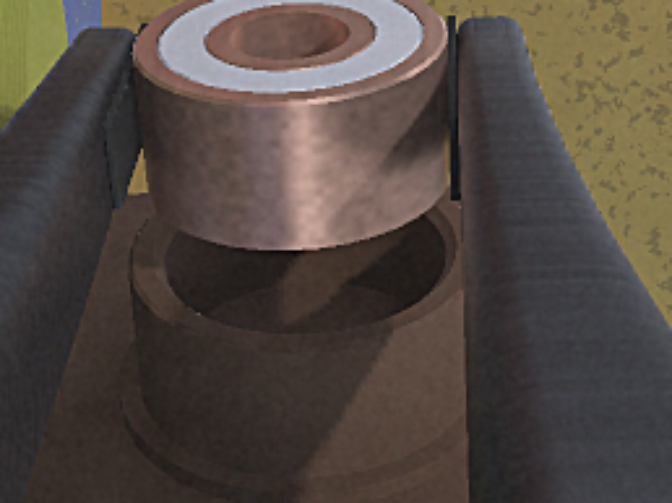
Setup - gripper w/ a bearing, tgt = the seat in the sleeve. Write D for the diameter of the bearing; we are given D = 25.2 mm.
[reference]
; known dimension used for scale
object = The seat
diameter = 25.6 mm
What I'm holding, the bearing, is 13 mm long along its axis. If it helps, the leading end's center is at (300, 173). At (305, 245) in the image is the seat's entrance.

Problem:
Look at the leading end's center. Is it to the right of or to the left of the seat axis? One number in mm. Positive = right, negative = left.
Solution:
0
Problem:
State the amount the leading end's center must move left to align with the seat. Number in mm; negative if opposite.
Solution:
0
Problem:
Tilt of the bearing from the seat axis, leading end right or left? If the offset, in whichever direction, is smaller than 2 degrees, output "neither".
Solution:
neither
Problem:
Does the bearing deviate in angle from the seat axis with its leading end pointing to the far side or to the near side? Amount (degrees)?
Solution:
3 degrees to the near side
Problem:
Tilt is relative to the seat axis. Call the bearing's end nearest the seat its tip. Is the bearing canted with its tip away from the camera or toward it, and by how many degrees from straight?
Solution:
Tip toward the camera, 3°
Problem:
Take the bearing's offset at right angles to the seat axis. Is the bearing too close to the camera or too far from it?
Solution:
Too close
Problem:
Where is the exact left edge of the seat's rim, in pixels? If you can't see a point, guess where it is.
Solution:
(163, 252)
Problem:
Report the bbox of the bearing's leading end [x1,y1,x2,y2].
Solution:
[147, 107, 450, 250]
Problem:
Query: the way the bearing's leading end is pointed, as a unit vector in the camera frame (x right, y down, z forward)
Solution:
[0.04, 0.90, 0.44]
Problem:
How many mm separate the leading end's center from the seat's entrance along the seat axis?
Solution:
12 mm
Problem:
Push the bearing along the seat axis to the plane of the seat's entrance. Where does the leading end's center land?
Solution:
(305, 295)
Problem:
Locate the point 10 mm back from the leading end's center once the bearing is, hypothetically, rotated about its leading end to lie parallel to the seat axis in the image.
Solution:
(295, 65)
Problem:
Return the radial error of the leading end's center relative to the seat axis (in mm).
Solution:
8
